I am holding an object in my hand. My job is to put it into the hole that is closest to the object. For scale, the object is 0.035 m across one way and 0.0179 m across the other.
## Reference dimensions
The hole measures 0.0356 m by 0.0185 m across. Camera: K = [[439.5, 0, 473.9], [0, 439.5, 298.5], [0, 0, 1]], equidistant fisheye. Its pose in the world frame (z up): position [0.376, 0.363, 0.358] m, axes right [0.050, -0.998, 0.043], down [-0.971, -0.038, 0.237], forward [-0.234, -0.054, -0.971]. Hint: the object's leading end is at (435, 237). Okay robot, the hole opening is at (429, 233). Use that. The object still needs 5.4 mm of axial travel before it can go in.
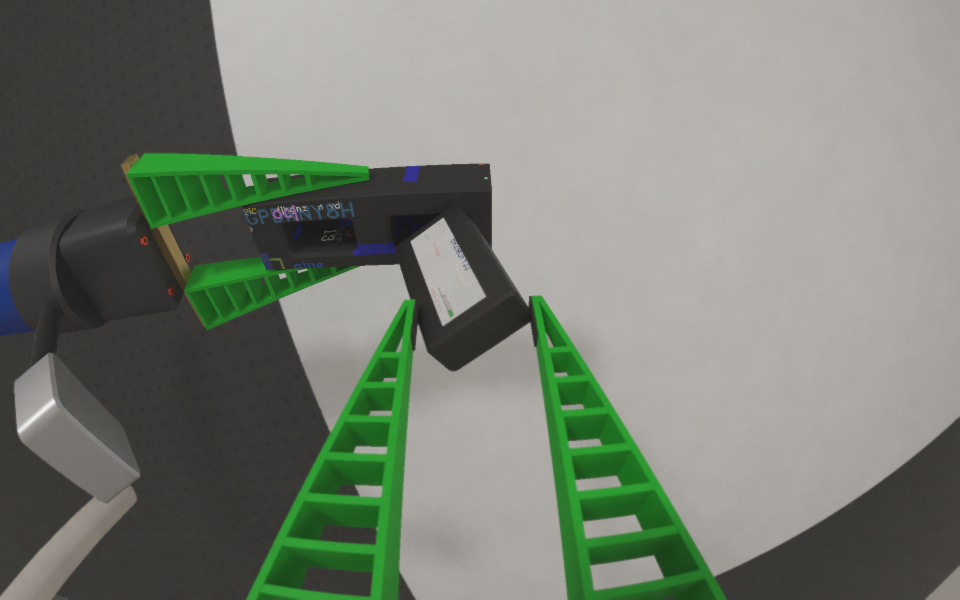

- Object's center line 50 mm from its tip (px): (469, 308)
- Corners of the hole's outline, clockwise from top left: (388, 218), (468, 215), (469, 248), (393, 251)
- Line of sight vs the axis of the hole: 36°
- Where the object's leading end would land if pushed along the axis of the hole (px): (436, 230)
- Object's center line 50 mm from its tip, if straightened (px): (428, 321)

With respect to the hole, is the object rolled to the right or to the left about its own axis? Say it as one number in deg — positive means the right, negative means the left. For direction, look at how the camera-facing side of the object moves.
-29

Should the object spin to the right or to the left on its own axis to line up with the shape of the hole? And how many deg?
Right, 29°

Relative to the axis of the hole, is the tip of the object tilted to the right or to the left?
Left

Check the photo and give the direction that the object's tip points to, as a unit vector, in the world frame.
[0.40, 0.29, -0.87]

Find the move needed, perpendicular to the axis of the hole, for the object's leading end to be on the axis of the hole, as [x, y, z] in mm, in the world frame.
[-1.9, 3.1, -1.1]

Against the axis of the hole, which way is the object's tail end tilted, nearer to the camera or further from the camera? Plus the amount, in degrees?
Nearer, 7°

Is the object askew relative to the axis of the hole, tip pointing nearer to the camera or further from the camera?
Further

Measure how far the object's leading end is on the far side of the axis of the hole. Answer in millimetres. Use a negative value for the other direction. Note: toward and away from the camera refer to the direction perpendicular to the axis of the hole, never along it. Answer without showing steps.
-2.5

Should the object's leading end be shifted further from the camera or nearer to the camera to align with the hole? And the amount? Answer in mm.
Further, 2.5 mm

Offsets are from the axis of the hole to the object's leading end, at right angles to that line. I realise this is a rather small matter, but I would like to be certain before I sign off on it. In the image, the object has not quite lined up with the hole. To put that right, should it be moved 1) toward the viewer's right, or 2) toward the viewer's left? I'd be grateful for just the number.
2

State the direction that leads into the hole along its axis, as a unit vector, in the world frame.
[0.51, 0.00, -0.86]

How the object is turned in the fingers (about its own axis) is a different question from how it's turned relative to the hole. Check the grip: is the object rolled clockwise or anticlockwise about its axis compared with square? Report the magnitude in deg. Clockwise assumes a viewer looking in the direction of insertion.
Anticlockwise, 30°
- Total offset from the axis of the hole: 3.8 mm
